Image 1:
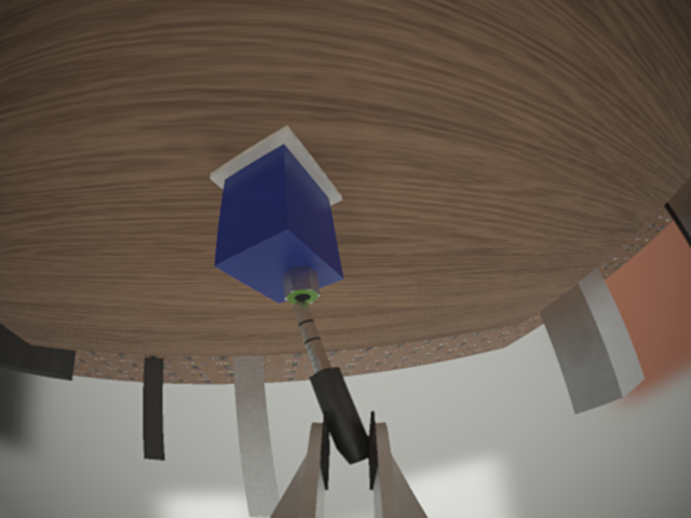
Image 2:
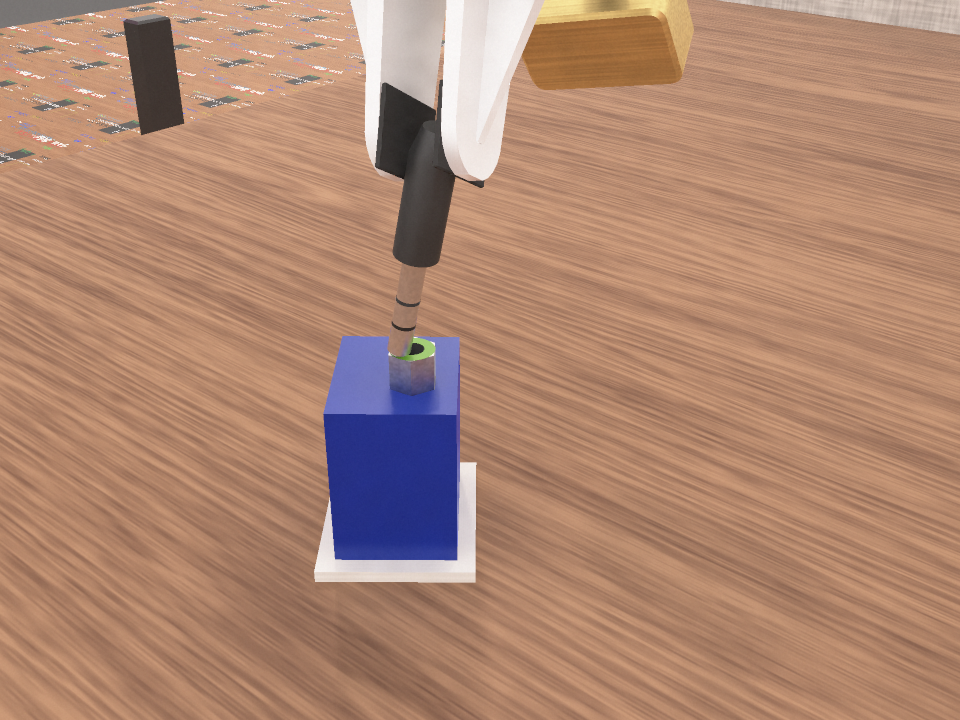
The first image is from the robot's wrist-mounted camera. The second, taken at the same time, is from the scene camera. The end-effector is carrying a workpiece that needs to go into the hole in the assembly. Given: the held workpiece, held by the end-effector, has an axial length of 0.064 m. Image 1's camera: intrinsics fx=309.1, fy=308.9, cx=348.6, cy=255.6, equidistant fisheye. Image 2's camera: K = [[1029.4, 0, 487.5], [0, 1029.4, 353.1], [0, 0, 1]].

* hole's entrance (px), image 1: (302, 297)
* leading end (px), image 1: (299, 303)
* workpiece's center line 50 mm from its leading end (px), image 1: (344, 424)
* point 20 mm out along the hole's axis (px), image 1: (308, 346)
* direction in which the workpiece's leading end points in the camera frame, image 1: [-0.37, -0.78, 0.51]
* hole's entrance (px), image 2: (412, 349)
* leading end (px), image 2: (398, 352)
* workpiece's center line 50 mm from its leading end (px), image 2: (429, 182)
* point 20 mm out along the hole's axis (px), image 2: (410, 281)
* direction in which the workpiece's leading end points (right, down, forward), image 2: [-0.19, 0.81, 0.56]
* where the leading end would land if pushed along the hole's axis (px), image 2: (398, 354)
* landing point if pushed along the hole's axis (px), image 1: (299, 302)

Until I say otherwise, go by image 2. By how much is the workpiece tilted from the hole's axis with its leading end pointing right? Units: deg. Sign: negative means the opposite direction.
-10

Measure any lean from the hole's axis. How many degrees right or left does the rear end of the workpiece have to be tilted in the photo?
10° left.

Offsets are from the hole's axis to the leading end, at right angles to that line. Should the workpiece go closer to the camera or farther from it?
Farther

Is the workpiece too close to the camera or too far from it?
Too close

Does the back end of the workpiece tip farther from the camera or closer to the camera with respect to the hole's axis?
closer

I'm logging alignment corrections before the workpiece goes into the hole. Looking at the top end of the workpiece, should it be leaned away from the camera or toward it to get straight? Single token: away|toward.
away
